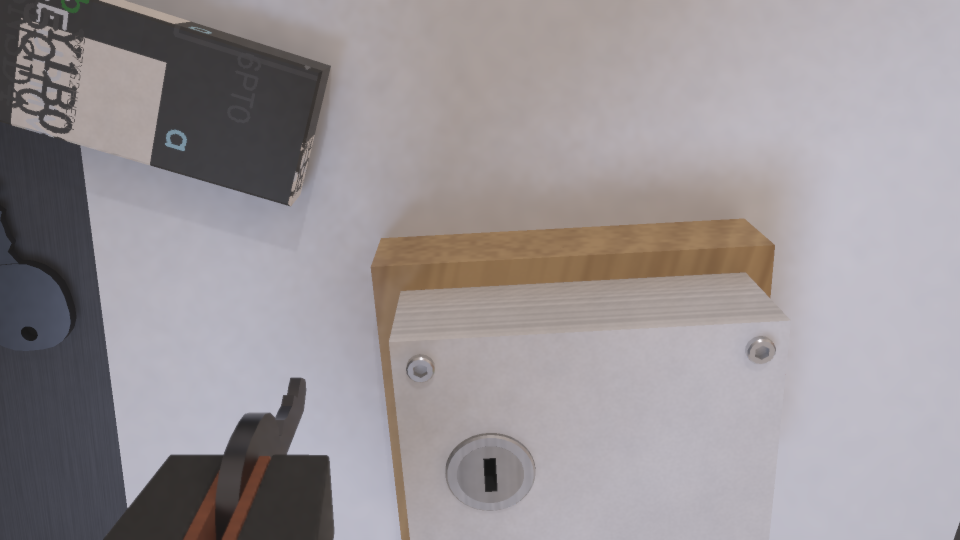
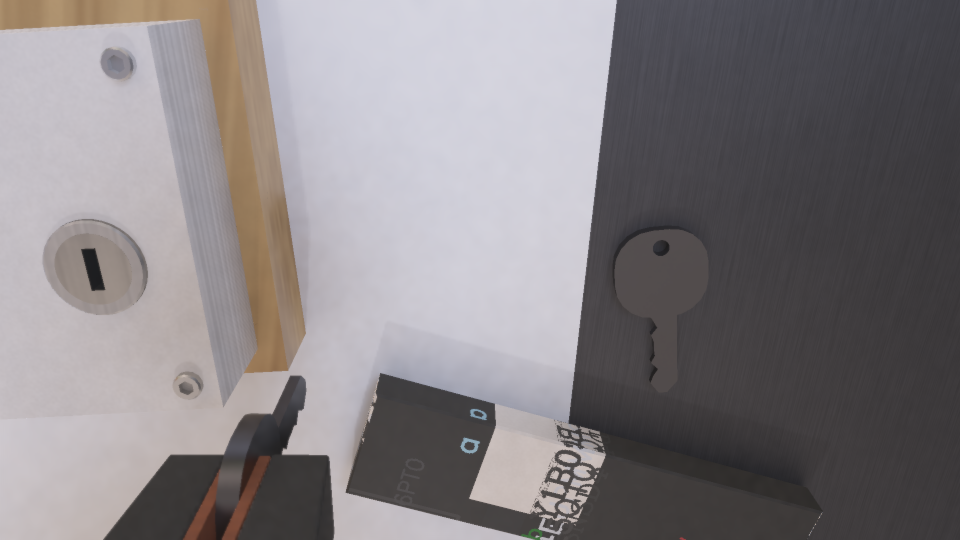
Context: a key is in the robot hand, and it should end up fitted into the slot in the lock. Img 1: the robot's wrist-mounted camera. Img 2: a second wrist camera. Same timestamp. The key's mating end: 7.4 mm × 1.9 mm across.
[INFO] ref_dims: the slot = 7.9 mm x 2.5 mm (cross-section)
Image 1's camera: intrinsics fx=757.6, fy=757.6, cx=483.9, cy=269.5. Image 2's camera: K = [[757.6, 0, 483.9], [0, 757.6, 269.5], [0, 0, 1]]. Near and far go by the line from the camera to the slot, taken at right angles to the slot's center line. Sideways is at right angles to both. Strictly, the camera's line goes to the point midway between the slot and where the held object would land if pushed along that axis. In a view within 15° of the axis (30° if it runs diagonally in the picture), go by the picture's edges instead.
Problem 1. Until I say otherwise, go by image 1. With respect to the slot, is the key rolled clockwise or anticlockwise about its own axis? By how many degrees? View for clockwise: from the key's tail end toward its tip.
Clockwise, 4°

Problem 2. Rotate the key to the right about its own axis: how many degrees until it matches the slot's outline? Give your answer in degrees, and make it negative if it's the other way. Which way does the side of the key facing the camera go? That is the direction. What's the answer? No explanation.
-4

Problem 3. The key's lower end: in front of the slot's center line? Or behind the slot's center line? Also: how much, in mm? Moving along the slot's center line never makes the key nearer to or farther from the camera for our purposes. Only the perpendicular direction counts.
In front, 15 mm

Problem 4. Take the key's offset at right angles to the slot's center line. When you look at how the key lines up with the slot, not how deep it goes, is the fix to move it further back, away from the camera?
Yes

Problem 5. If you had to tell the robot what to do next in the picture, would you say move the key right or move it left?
I'd say move it right.

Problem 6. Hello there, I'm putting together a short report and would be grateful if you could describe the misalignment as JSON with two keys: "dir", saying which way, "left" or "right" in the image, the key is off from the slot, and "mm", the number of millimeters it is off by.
{"dir": "left", "mm": 38}

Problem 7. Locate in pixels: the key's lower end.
[300, 384]

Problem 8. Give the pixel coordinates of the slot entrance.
[490, 475]

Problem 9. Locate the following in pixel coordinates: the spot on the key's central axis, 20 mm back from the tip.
[274, 446]

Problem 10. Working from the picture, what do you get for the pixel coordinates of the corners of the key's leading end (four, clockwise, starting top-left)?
[294, 379], [305, 379], [306, 389], [295, 389]

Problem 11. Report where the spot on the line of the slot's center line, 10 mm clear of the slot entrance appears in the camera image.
[491, 507]

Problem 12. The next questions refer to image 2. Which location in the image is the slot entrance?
[93, 269]

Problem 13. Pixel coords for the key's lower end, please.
[300, 385]

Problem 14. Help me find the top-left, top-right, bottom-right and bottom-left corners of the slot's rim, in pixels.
[81, 248], [95, 248], [105, 290], [91, 290]

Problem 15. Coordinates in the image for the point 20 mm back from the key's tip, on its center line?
[274, 447]

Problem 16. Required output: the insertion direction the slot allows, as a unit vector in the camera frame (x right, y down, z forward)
[-0.02, -0.35, 0.94]

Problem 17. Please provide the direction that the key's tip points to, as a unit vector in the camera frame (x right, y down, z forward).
[-0.02, -0.35, 0.94]

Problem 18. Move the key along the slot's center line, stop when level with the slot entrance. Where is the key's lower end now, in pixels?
[303, 378]

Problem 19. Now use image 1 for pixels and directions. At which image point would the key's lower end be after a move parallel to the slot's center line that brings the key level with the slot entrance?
[303, 377]
